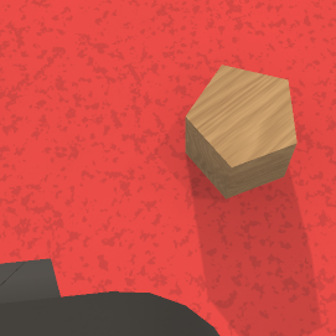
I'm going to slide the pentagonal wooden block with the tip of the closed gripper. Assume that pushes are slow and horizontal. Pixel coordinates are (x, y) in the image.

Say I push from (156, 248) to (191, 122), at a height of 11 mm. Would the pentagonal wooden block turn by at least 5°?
Yes.
